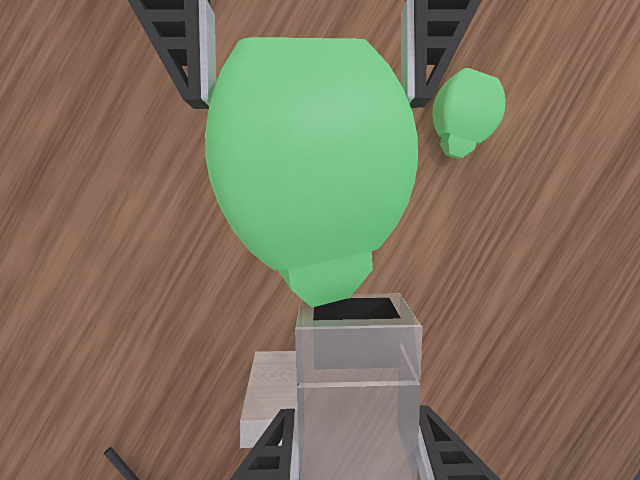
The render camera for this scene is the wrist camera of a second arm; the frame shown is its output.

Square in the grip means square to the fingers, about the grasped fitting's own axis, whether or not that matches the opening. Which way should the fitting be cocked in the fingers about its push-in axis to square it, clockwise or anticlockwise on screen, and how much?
clockwise, 19.7°

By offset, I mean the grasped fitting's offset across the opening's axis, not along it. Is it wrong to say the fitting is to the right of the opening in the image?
Yes

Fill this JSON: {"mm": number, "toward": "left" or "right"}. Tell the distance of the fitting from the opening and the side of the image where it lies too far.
{"mm": 7.7, "toward": "left"}

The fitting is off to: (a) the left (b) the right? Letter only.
a

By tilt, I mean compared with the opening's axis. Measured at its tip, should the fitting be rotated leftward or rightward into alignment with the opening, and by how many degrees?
Leftward, 4.6°

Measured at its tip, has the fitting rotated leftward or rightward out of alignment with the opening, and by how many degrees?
Rightward, 4.6°

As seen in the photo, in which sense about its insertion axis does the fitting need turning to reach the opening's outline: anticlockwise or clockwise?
clockwise

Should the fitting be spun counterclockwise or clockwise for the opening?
Clockwise

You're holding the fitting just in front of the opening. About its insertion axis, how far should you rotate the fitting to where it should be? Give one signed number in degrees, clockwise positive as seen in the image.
+19.5°

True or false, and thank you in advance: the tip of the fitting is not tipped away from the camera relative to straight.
False
